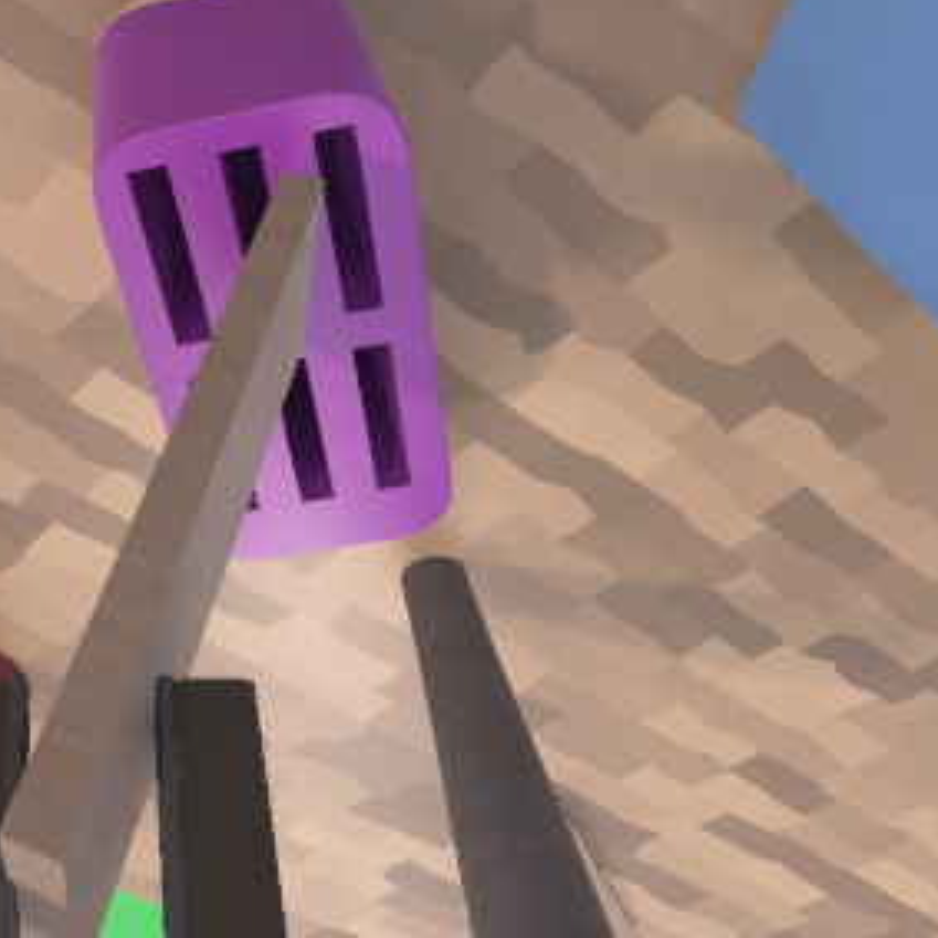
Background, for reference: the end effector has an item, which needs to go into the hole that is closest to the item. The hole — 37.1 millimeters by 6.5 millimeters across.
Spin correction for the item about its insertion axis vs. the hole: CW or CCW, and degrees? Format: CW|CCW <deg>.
CCW 14
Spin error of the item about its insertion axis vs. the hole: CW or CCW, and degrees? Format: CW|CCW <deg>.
CW 14
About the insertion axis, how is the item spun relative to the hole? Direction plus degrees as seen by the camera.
CW 14°
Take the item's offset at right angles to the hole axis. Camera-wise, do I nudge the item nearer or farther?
nearer
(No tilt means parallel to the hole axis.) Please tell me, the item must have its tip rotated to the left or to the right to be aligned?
To the left.
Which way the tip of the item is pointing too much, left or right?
It points too much to the right.
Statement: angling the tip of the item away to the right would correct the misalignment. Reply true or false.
false
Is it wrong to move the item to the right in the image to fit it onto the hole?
Yes
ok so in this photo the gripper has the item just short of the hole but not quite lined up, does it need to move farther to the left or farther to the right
farther to the left
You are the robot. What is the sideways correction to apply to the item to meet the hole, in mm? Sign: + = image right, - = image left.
-4.4 mm
